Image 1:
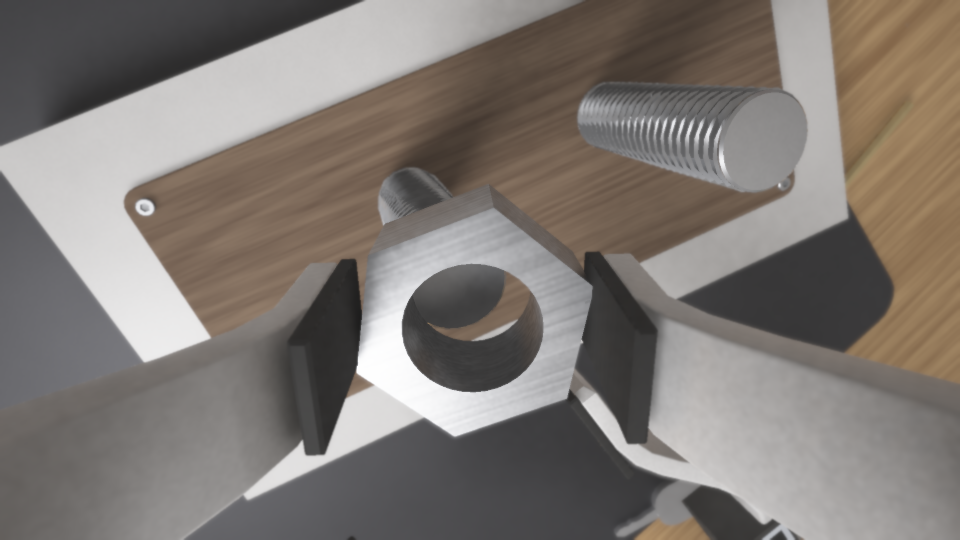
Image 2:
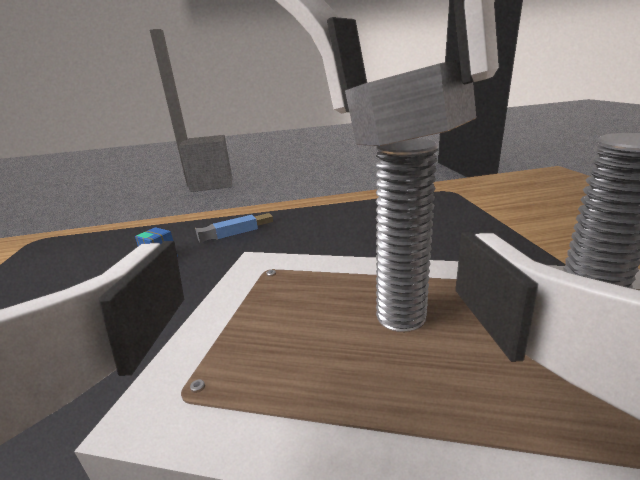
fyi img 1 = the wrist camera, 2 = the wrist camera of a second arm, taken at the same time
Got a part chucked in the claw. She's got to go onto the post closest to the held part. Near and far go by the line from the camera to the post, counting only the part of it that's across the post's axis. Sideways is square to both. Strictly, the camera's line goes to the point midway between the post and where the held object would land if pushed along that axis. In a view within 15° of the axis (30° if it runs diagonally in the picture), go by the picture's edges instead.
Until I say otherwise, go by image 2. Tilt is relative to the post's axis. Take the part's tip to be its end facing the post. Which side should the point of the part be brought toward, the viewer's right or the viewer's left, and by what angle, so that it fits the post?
The viewer's left, 11.0°
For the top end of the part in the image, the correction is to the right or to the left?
right
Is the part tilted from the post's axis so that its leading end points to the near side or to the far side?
Near side
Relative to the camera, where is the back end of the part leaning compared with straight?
Away from the camera
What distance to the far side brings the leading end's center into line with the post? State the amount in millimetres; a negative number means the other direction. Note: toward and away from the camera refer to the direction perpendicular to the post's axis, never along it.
1
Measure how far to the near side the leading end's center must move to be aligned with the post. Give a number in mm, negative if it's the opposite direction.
-1
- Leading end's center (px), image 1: (471, 287)
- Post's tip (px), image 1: (455, 282)
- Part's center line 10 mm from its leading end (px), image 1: (472, 311)
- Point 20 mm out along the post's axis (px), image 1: (481, 330)
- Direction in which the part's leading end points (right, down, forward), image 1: [-0.03, -0.34, 0.94]
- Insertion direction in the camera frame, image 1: [-0.23, -0.33, 0.92]
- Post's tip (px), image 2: (406, 143)
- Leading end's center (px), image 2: (413, 132)
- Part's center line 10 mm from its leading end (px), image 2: (408, 99)
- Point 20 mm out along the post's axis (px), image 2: (408, 75)
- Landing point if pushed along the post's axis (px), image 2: (413, 144)
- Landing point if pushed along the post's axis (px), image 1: (467, 280)
